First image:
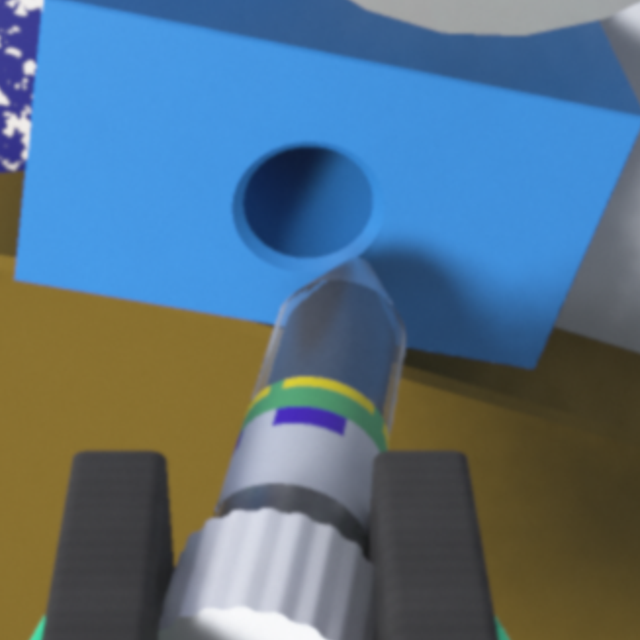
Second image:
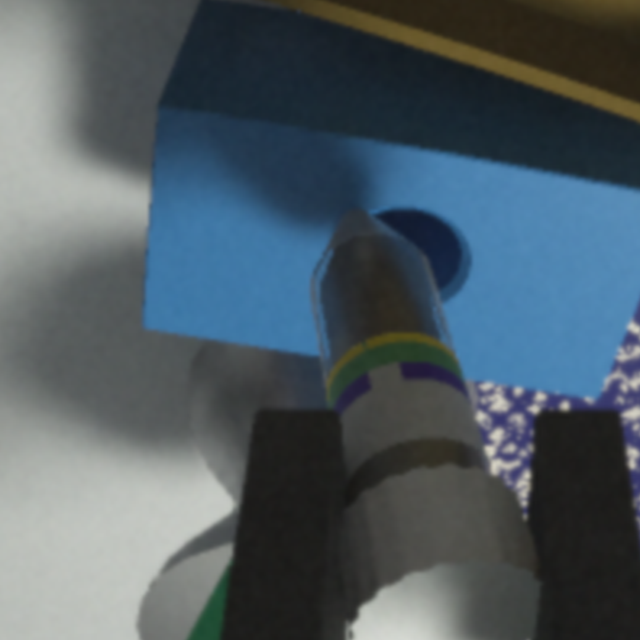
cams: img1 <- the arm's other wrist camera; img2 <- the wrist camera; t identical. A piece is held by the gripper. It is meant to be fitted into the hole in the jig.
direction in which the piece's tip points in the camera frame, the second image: [-0.19, -0.65, 0.73]
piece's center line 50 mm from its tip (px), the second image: [421, 496]
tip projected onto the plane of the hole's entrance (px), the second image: [356, 214]

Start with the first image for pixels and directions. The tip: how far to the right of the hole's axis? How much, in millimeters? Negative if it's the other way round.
+5.6

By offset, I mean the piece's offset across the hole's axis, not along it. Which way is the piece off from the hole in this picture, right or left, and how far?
Right, 5.6 mm
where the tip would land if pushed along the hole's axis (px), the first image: [355, 263]
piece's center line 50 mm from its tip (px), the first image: [287, 549]
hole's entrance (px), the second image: [403, 261]
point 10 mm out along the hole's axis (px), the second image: [402, 306]
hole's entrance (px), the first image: [308, 209]
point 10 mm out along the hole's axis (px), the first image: [310, 254]
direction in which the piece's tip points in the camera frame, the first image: [0.19, -0.61, 0.77]
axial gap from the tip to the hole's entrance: 1.5 mm
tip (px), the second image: [355, 220]

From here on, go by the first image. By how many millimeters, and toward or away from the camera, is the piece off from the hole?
8.7 mm away from the camera.

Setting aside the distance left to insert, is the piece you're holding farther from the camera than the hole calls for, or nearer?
Farther

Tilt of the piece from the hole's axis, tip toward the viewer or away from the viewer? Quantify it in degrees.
away, 1.8°

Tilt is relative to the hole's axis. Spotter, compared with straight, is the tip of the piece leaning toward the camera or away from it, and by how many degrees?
Away from the camera, 1.8°
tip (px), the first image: [356, 270]

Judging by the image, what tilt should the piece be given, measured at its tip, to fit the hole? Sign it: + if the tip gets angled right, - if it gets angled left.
-10.7°

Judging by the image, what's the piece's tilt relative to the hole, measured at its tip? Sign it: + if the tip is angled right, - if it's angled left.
10.7°

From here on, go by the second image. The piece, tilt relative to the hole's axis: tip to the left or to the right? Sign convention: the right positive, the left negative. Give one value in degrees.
-10.9

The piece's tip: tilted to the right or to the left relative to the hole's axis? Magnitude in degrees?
left, 10.9°
